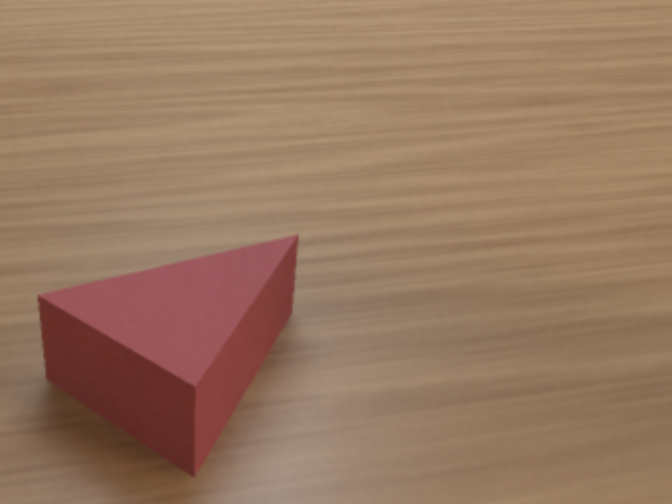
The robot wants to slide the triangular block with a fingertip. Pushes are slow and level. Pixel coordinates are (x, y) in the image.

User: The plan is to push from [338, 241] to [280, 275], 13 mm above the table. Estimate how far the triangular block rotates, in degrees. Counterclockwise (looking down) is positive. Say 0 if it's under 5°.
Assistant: 0
